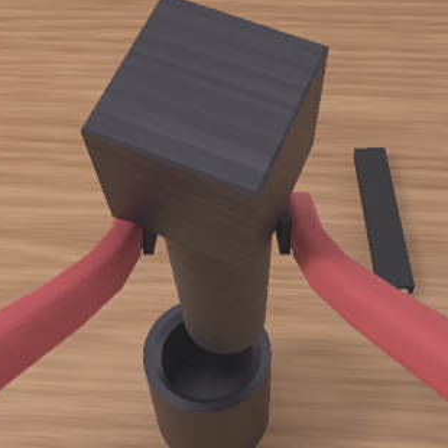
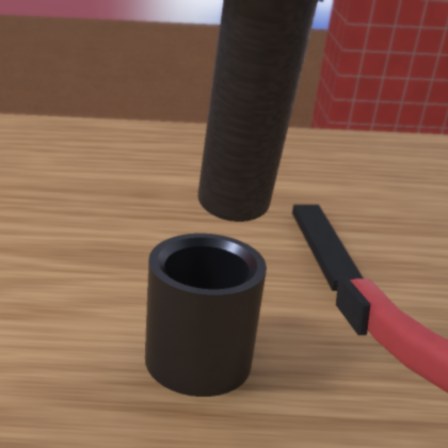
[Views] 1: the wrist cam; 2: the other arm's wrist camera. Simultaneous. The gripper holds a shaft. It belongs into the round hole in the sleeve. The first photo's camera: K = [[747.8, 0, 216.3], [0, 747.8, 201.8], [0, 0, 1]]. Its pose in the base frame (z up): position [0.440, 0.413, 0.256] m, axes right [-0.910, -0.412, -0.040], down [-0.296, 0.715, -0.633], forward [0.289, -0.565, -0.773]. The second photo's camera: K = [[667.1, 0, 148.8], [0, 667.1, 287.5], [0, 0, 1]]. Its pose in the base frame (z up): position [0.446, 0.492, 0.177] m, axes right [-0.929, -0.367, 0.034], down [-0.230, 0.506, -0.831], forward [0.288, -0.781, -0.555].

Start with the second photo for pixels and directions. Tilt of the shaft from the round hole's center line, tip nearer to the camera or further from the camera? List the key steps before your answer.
If it were straight, the shaft would be seen about 65° from end-on
It's seen about 52° from end-on
Its top leans 65 - 52 = 13° nearer to the camera, so its tip points further from the camera
Answer: Further

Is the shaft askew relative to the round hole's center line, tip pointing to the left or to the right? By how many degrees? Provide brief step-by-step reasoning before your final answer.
Tip at (233, 197)
50 mm back along its center line: (266, 20)
If it were straight, that would be at (256, 3)
The difference has a component of 10.8 px to the right
At about 4.45 px/mm, that's 10.8 / 4.45 = 2.4 mm
Its top leans asin(2.4 / 50) = 3° that way, so its tip points to the left
Answer: Left, 3°

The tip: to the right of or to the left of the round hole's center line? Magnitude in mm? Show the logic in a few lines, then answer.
Tip at (233, 197), round hole at (207, 261)
Gap along the axis ≈ 21.4 mm
Pushed straight in, it lands at (226, 263)
Its miss has a component of 19.1 px to the right
Scale that way ≈ 3.43 px/mm
Offset = 19.1 / 3.43 = 5.6 mm
Answer: Right, 5.6 mm
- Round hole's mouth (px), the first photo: (206, 351)
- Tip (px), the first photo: (224, 313)
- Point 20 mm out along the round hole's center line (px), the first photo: (202, 313)
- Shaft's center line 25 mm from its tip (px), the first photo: (222, 278)
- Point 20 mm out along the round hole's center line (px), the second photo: (213, 200)
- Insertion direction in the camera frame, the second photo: [-0.03, 0.83, 0.55]
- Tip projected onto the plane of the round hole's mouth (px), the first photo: (227, 355)

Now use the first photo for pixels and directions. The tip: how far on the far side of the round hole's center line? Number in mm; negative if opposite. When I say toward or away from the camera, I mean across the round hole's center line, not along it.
-1.6

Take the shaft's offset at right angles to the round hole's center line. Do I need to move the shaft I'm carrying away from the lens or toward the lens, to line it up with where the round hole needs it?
I need to move it away from the lens.
